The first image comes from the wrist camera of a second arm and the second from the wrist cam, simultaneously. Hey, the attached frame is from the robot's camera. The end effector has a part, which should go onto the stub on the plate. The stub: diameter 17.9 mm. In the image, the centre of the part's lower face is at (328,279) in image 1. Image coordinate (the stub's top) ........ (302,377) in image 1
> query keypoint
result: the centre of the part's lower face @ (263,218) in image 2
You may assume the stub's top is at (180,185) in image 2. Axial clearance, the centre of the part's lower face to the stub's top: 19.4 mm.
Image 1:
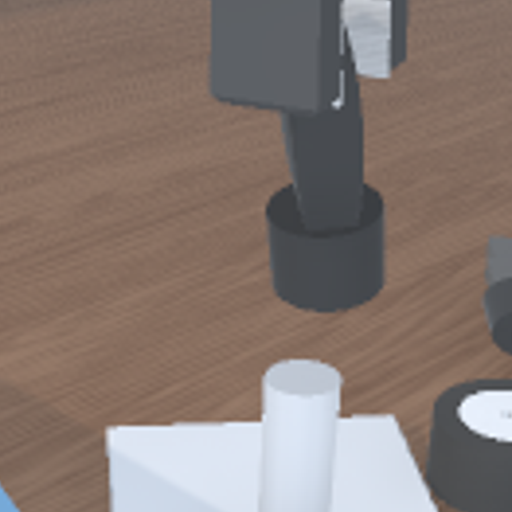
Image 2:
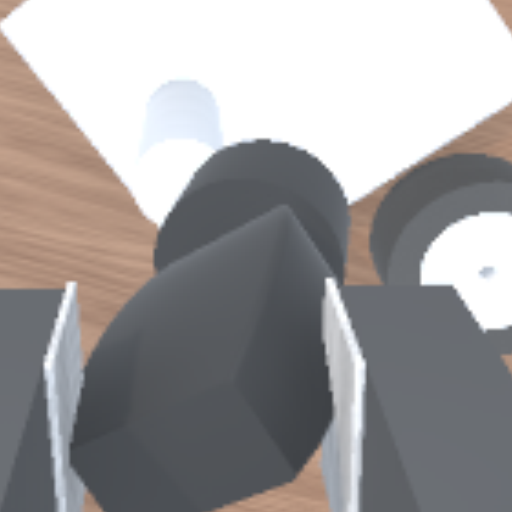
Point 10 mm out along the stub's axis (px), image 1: (305,338)
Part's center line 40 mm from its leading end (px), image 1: (320,126)
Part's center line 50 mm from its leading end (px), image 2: (206,378)
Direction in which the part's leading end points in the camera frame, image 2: [0.32, -0.32, 0.89]
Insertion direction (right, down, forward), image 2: [0.12, -0.33, 0.94]
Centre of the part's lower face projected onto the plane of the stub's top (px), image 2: (255,179)
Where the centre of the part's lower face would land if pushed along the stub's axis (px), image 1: (324,353)
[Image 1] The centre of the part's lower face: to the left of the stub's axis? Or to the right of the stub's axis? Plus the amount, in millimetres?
Right, 4.7 mm
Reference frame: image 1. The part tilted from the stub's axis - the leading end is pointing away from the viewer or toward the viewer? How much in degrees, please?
Away, 11°
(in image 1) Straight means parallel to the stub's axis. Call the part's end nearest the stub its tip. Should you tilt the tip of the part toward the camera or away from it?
toward
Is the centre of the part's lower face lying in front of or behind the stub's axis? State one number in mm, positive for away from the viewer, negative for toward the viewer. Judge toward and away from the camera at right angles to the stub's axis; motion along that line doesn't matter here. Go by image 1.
12.8
